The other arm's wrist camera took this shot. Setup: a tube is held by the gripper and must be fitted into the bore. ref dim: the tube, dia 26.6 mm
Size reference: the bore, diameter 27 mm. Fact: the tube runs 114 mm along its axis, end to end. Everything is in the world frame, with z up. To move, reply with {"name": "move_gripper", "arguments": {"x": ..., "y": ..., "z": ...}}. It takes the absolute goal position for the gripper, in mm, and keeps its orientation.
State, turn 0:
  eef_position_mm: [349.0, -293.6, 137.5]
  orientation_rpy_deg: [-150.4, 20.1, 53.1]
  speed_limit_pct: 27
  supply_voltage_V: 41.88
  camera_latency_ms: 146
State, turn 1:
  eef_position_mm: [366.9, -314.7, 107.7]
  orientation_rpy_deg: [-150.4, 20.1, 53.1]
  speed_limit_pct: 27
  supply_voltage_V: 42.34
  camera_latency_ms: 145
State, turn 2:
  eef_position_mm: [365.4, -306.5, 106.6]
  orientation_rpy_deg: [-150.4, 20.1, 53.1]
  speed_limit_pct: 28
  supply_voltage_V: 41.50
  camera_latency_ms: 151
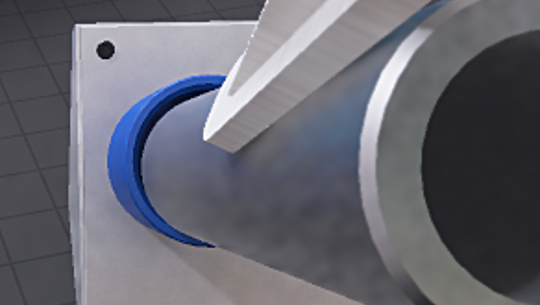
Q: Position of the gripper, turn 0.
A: [349.0, -293.6, 137.5]
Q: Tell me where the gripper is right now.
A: [365.4, -306.5, 106.6]
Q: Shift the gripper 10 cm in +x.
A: {"name": "move_gripper", "arguments": {"x": 465.4, "y": -306.5, "z": 106.6}}
